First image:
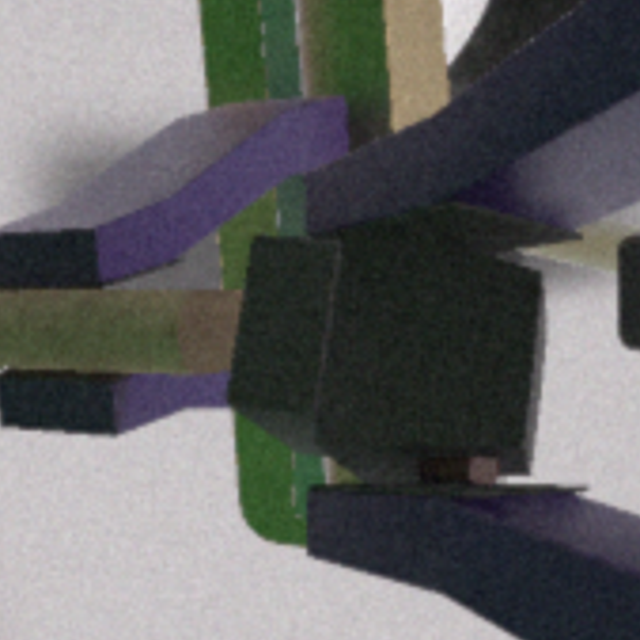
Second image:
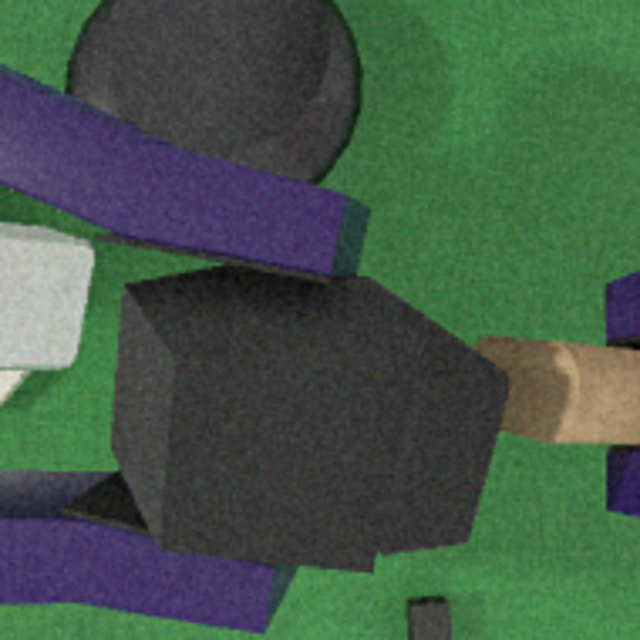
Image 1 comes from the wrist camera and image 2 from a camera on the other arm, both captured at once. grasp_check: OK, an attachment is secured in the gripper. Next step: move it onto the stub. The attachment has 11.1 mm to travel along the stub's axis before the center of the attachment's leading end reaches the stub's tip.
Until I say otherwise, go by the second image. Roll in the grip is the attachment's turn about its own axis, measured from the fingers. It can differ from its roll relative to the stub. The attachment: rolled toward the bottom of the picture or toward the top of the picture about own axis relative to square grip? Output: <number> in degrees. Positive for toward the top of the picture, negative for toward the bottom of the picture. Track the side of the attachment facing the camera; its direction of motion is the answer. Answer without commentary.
-10.3
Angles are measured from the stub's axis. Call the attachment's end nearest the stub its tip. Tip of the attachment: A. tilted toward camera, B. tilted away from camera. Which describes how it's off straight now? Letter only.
B
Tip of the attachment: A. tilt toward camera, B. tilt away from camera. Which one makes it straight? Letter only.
A
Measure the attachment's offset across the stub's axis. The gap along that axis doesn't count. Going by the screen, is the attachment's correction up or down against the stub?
The correction is up on the screen.
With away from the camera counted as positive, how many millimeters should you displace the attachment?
-5.5 mm
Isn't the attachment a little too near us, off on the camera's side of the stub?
No
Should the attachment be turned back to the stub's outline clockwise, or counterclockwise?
counterclockwise
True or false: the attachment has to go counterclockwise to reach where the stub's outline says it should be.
True.
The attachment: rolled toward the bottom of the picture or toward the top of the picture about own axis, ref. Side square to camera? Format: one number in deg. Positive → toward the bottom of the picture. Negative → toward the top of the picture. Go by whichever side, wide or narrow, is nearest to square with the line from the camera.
25.6
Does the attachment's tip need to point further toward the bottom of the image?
Yes
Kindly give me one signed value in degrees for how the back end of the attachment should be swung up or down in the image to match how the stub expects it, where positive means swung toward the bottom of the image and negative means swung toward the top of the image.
-3.2°
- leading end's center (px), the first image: (279, 354)
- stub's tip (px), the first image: (220, 330)
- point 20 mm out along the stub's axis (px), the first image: (358, 335)
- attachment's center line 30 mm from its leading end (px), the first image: (512, 377)
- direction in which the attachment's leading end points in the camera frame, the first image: [-0.91, -0.13, 0.39]
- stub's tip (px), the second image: (516, 386)
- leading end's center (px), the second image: (412, 399)
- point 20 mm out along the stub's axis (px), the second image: (364, 378)
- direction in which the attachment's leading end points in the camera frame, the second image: [0.81, -0.07, 0.58]
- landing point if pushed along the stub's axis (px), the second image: (491, 403)
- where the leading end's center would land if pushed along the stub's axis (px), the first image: (203, 351)
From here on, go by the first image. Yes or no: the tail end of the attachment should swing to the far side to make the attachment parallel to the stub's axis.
no
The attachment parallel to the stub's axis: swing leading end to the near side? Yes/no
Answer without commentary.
no
